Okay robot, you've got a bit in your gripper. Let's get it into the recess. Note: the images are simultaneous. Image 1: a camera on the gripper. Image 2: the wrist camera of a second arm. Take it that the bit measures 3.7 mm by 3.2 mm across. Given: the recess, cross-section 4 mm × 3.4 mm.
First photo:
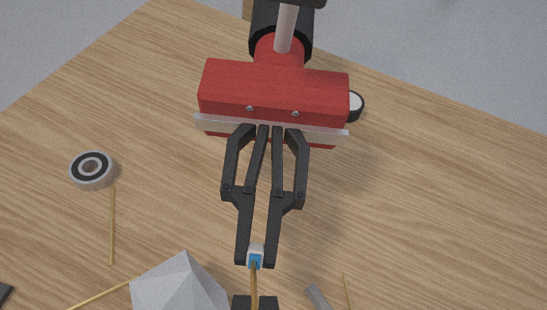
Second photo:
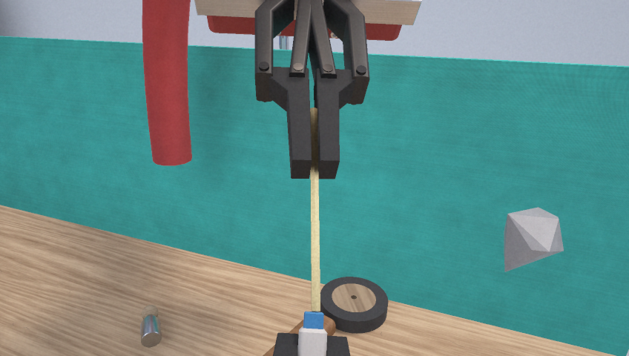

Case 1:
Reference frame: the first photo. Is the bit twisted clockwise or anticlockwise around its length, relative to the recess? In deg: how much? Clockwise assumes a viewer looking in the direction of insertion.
Hard to tell from this view: somewhere between 29° clockwise and 9° anticlockwise. I'd look again from closer, or from another side.

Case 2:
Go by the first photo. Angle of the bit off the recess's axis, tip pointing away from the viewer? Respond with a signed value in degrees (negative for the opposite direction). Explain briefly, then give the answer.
If it were straight, the bit would be seen about 21° from end-on
It's seen about 22° from end-on
Its tail end leans 22 - 21 = 1° away from the viewer, so its tip points toward the viewer
Answer: -1

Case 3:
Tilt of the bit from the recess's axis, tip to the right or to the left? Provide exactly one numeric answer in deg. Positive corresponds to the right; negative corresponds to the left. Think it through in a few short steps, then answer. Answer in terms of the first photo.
Tip at (253, 262)
50 mm back along its center line: (254, 307)
If it were straight, that would be at (246, 304)
The difference has a component of 8.1 px to the right
At about 2.29 px/mm, that's 8.1 / 2.29 = 3.5 mm
Its tail end leans asin(3.5 / 50) = 4° that way, so its tip points to the left
Answer: -4

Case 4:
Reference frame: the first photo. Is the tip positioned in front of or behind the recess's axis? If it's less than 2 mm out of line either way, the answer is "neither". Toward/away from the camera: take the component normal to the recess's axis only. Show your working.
The first photo: tip at (253, 262), recess at (254, 263)
The second photo: tip at (315, 311), recess at (313, 312)
Let g be the gap along the axis, d the offset away from the first photo's camera, and s the offset to the right in the first photo
s ≈ -0.7 mm
In the first photo it looks -0.3 mm out along the axis: 0.36 g + 0.93 d = -0.3
In the second photo it looks 0.2 mm out along the axis: 1.0 g + 0.04 d = 0.2
Solving: g = 0.2 mm, d = -0.4 mm
Answer: neither

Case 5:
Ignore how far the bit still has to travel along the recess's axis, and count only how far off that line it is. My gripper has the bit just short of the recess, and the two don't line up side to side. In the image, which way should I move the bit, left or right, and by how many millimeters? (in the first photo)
Right, 0.7 mm

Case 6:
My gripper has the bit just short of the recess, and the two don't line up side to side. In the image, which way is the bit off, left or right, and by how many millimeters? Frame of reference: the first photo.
Left, 0.7 mm
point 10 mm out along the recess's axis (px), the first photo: (253, 269)
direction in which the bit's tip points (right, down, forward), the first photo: [-0.06, -0.08, 1.00]
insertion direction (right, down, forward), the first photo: [0.01, -0.05, 1.00]
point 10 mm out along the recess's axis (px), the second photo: (315, 283)
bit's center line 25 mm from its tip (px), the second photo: (315, 242)
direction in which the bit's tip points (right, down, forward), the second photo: [0.01, 0.95, -0.30]
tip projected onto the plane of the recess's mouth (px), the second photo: (315, 312)
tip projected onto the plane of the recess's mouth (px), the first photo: (253, 262)
